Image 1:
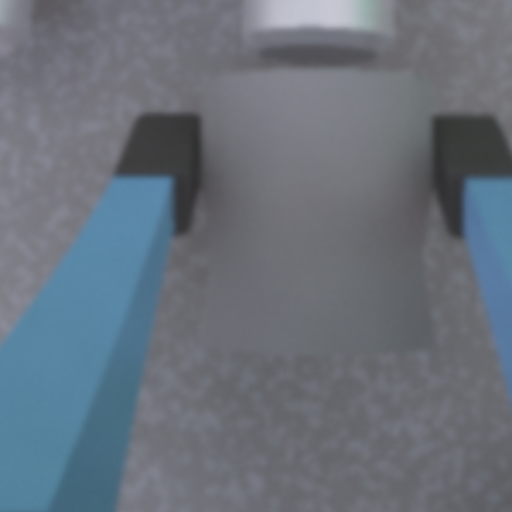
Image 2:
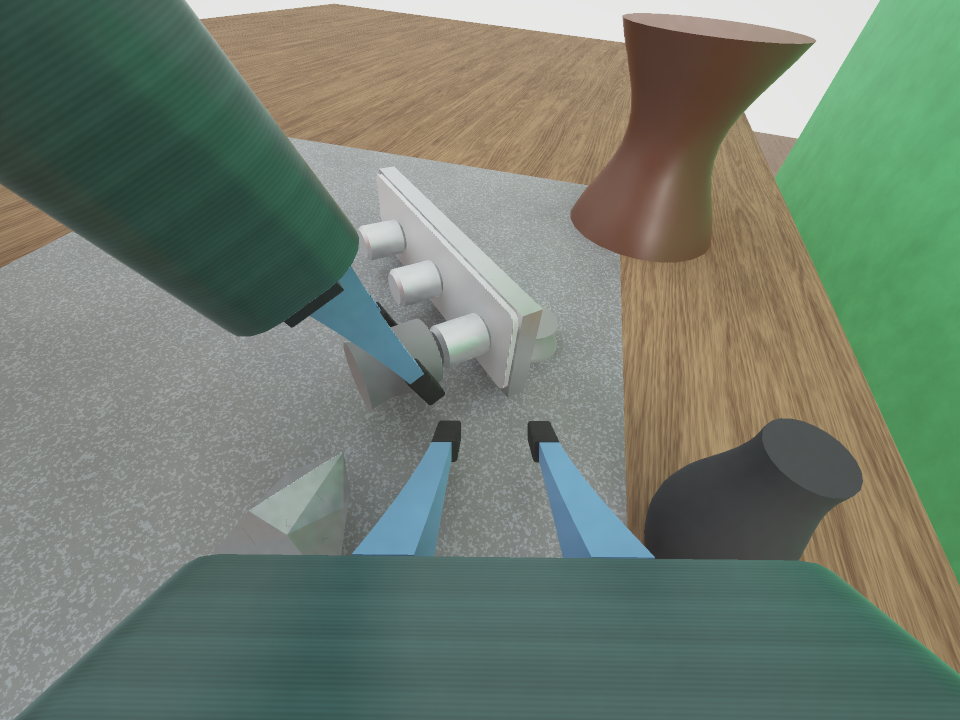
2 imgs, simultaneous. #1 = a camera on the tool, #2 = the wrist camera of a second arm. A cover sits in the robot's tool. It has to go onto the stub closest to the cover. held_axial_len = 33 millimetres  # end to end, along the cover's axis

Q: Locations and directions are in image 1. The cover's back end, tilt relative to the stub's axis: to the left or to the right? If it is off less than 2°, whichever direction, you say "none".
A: none
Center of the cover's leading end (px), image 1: (316, 83)
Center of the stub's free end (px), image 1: (317, 54)
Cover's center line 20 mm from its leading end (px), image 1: (316, 235)
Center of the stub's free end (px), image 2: (435, 348)
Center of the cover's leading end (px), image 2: (427, 350)
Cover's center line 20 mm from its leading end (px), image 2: (386, 366)
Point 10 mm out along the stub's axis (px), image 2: (416, 355)
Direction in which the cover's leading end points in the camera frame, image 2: [0.85, -0.35, 0.40]
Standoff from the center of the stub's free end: 4.0 mm
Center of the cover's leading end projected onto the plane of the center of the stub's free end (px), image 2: (435, 347)
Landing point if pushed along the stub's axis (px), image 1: (316, 54)
